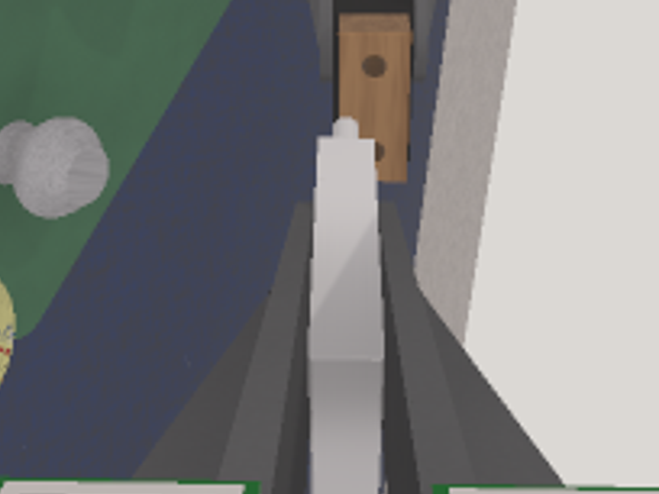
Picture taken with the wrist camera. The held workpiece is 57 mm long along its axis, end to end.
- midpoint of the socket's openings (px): [373, 110]
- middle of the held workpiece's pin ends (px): [345, 168]
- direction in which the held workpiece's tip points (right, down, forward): [0.03, -0.54, 0.84]
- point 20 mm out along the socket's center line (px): [376, 154]
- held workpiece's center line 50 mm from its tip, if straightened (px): [342, 347]
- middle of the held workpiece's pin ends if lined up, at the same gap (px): [376, 158]
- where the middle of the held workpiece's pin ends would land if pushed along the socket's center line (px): [346, 120]
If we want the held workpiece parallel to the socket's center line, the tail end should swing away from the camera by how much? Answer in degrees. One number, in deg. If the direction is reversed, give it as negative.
-9.7
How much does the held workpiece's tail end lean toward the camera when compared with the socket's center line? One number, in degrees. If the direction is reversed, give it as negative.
-9.7
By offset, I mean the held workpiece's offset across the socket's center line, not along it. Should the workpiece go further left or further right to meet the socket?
right
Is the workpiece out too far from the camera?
Yes
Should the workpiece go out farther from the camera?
No
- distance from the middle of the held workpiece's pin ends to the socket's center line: 6.4 mm
